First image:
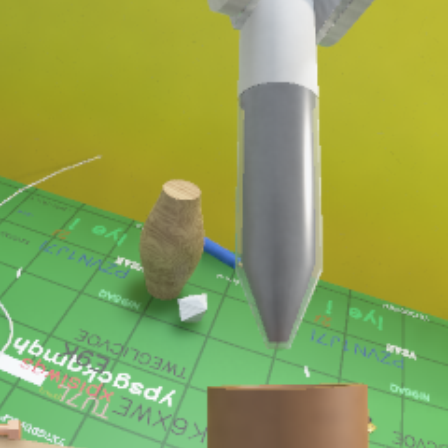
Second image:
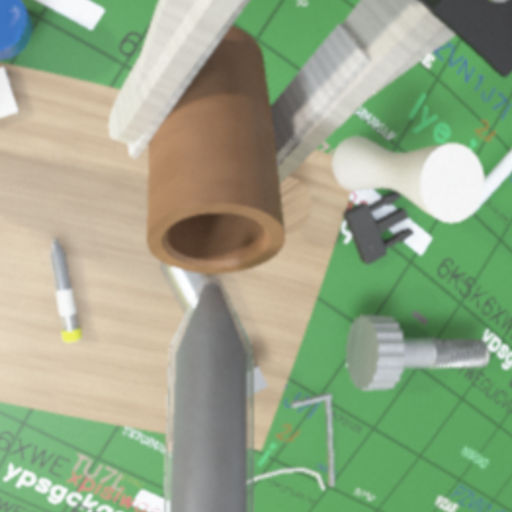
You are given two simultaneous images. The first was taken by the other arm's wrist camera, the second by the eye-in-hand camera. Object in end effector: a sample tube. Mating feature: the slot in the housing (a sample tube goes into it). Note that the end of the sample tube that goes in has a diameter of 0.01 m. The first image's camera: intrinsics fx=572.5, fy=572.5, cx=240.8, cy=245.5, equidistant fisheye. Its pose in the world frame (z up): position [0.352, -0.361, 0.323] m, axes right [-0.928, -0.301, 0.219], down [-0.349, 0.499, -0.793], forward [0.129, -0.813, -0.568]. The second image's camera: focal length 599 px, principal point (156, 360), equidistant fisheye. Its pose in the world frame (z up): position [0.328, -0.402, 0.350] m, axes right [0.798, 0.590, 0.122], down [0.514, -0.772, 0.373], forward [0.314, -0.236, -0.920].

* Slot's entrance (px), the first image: (287, 386)
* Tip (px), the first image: (278, 348)
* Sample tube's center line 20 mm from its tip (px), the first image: (278, 178)
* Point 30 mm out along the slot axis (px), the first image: (281, 123)
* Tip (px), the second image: (211, 281)
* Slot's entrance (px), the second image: (216, 242)
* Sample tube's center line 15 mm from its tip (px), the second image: (210, 399)
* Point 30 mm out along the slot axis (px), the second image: (221, 490)
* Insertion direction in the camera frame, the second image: [0.01, -0.95, 0.33]
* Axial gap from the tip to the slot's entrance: 4.1 mm
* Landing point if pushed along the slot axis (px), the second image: (210, 252)
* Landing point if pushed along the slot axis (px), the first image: (278, 386)
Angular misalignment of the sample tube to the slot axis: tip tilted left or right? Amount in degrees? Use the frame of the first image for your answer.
1° left
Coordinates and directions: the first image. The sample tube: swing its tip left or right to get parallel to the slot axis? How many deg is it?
1° right
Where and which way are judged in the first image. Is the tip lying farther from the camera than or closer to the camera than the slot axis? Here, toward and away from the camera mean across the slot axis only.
Farther
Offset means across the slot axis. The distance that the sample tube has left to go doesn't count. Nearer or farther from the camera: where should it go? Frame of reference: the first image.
nearer
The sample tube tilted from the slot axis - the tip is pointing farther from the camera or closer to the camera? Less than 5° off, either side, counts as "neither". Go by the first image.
neither
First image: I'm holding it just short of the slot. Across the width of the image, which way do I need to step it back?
To the right.
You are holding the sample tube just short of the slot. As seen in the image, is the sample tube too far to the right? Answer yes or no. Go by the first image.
No
